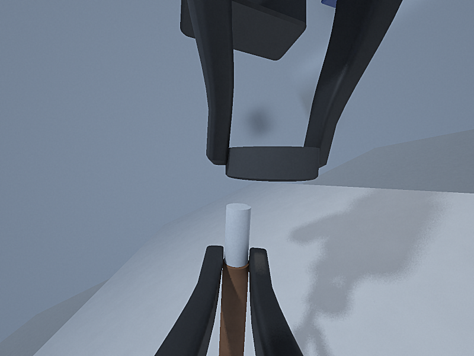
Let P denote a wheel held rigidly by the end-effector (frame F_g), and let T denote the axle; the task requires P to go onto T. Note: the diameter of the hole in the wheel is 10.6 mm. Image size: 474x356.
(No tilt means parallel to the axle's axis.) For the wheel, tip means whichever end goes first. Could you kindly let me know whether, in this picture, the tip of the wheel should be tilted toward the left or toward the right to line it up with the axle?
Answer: The tip should be tilted toward the left.

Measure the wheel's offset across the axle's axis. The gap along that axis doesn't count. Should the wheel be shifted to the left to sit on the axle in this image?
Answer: Yes
